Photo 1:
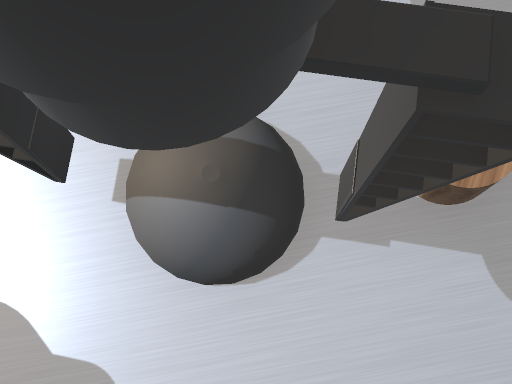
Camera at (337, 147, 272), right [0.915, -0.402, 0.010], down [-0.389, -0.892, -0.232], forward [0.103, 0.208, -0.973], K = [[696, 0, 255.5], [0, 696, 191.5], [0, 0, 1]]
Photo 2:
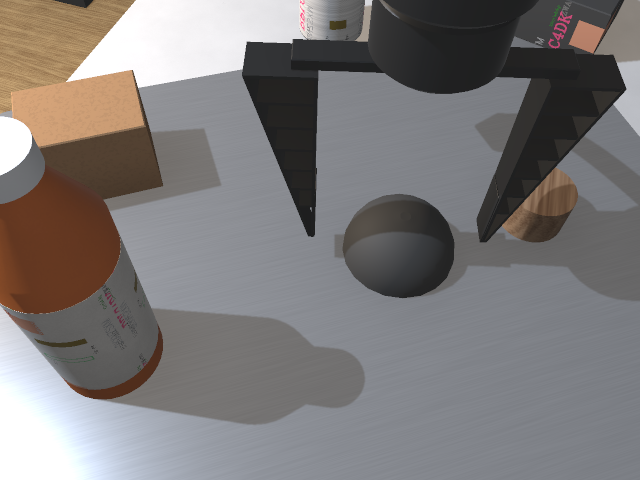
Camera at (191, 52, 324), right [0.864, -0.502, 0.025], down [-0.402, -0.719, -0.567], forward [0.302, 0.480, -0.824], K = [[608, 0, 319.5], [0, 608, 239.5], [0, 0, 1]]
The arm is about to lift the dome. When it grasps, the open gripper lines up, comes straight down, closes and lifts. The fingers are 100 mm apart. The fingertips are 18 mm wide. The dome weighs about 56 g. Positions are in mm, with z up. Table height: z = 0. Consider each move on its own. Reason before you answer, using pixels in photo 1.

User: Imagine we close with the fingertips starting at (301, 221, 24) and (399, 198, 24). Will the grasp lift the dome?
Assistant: Open fingertips: (79, 207) and (347, 159)
Their height above the table: 24 mm
Way in: clear.
The fingers overlap it by 12 mm from their tips.
They meet a corner or a slope.
That's too steep for friction to hold.
Answer: No

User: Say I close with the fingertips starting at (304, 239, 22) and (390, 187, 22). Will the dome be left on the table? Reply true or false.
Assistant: Open fingertips: (70, 160) and (337, 197)
Their height above the table: 22 mm
Way in: clear.
The fingers overlap it by 13 mm from their tips.
They meet a corner or a slope.
That's too steep for friction to hold.
Answer: true
